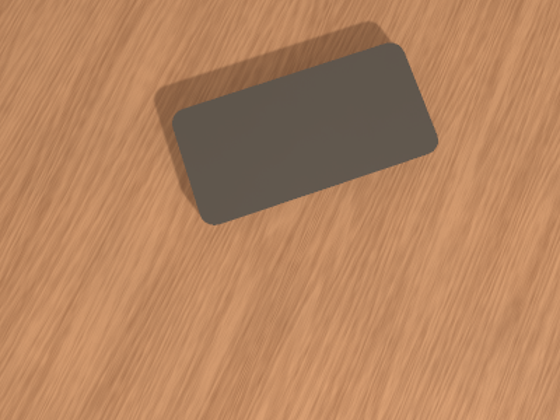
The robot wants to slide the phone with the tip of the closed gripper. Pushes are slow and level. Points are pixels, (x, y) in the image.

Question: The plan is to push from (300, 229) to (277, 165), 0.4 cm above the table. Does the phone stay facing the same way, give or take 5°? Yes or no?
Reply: No
